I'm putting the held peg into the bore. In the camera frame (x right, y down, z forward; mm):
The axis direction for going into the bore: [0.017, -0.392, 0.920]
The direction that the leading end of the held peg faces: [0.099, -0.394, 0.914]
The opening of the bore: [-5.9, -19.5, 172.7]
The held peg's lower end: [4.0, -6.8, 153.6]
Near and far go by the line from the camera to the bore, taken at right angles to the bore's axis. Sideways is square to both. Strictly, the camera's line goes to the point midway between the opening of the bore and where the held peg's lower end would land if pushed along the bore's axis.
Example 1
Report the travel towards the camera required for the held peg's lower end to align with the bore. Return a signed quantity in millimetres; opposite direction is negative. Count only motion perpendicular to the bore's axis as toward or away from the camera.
3.5

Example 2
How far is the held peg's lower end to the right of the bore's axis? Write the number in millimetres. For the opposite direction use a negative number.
10.6

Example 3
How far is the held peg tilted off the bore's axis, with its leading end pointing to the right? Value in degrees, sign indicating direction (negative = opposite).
5
